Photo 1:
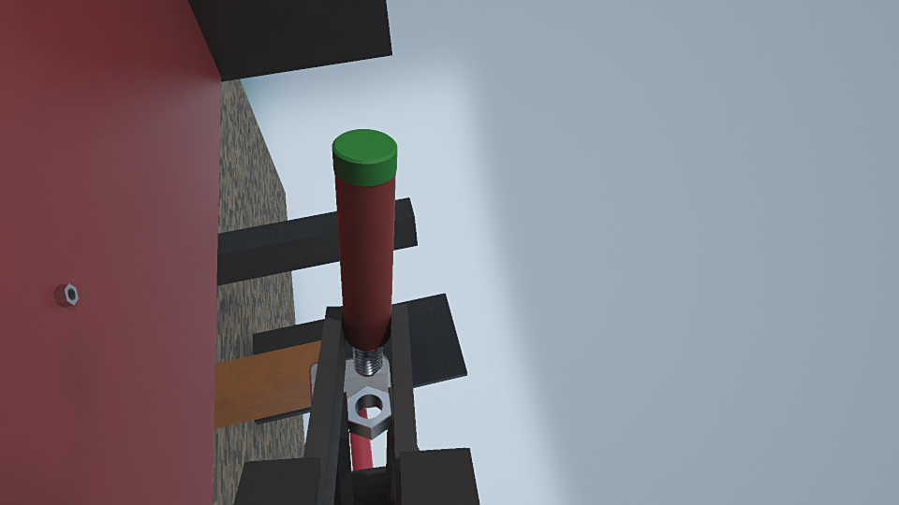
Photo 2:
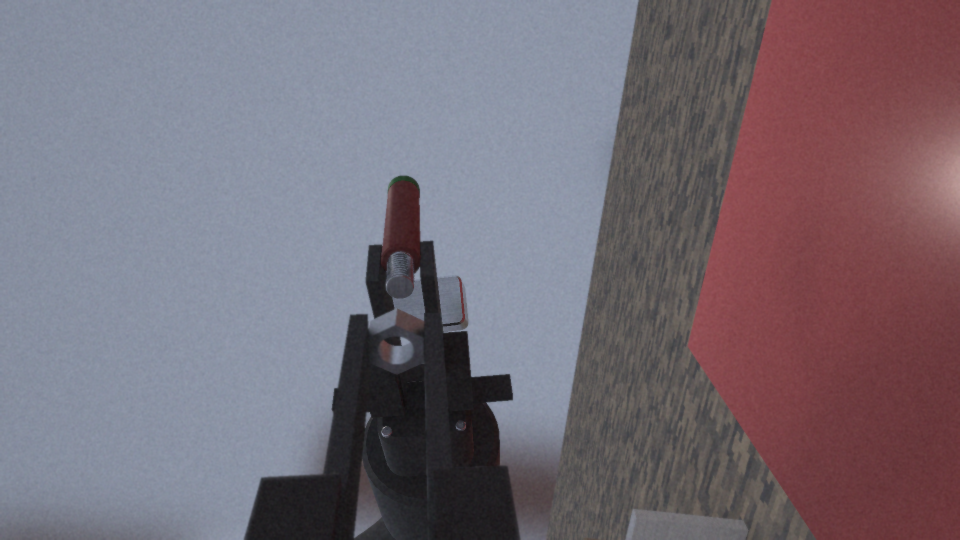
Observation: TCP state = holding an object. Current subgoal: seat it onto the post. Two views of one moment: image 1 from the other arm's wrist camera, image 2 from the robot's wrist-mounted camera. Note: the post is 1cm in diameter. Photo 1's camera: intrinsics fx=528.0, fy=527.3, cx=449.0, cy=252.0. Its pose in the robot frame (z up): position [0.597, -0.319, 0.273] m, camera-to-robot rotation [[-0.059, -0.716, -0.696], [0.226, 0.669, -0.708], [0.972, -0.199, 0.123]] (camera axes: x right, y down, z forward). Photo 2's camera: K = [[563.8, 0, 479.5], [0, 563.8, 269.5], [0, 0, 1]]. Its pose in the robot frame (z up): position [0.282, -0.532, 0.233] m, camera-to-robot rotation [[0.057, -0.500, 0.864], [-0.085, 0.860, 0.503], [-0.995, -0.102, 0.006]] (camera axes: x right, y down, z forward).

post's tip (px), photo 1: (368, 365)
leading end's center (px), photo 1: (368, 406)
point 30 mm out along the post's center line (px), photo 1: (368, 412)
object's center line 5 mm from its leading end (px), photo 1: (369, 413)
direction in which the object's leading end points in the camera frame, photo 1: [0.05, -0.74, -0.67]
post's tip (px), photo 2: (399, 287)
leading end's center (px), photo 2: (397, 332)
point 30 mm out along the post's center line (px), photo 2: (397, 341)
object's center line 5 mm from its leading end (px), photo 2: (396, 343)
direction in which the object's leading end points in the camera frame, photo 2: [-0.06, -0.51, 0.86]
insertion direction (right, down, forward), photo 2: [-0.10, -0.51, 0.85]
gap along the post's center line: 26.0 mm
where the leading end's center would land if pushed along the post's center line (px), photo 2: (399, 287)
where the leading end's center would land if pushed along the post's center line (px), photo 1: (368, 365)
